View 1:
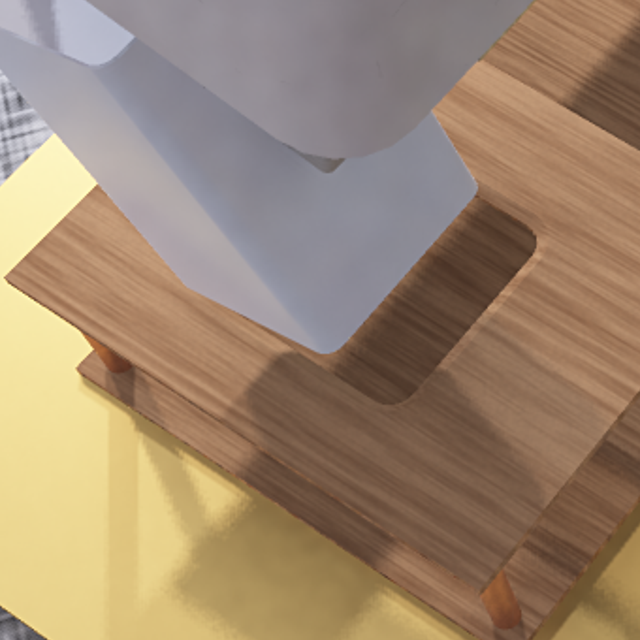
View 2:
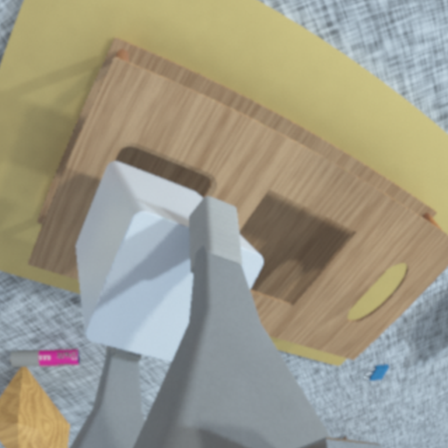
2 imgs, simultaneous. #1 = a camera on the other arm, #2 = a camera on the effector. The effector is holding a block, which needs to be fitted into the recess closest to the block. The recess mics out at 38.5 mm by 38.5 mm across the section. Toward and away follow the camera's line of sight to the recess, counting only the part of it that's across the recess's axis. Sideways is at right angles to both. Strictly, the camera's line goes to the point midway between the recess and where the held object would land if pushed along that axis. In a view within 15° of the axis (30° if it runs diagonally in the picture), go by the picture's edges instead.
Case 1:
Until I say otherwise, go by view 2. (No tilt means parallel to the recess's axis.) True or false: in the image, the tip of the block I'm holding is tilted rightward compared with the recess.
False
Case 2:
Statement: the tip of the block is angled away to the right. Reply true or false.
false
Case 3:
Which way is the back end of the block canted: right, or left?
It's canted right.
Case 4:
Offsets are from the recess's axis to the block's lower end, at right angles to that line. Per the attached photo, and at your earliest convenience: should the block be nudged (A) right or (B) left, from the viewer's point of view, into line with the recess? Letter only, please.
A
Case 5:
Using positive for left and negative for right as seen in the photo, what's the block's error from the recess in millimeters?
+5 mm
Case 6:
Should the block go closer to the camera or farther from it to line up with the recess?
Farther
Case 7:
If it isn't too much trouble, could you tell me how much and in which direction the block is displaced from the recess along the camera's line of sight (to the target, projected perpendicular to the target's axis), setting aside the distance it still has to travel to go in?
3 mm toward the camera
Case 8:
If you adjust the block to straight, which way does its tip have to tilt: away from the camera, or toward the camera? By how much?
Toward the camera, 16 degrees
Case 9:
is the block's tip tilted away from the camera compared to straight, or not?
yes
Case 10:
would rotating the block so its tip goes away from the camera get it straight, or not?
no
